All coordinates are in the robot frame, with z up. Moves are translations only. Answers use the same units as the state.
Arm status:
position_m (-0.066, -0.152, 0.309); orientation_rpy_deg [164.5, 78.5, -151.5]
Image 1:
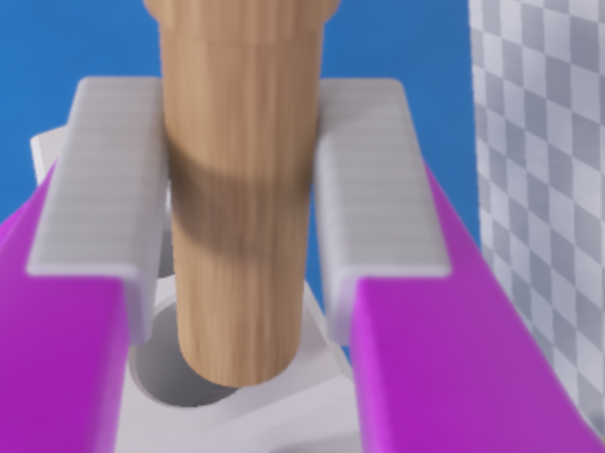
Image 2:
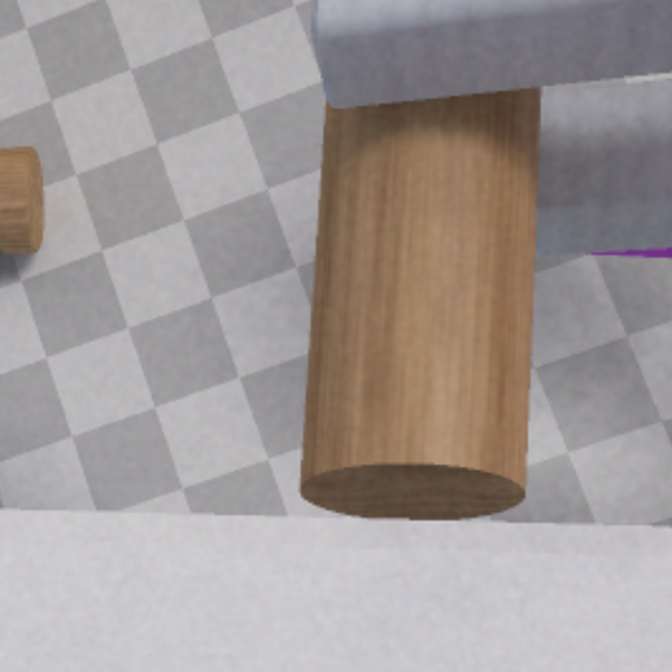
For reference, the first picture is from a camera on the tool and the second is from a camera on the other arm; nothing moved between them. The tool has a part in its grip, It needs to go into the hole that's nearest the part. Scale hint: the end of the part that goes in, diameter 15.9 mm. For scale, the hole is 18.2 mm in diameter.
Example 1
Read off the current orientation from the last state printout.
[164.5, 78.5, -151.5]
